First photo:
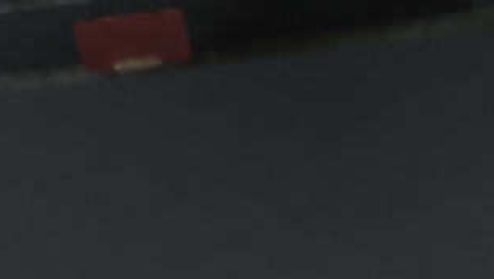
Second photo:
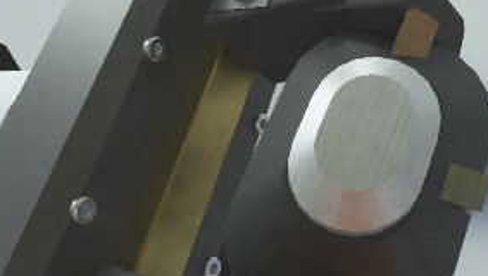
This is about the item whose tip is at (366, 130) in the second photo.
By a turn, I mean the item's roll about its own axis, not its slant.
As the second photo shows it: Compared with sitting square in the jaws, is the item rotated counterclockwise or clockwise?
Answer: Clockwise
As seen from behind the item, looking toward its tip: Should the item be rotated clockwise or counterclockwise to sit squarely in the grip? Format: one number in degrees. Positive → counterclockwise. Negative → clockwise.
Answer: -6
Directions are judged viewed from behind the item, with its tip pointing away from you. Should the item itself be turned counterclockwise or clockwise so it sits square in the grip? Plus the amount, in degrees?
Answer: 6 degrees clockwise
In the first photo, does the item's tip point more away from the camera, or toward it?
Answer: Away
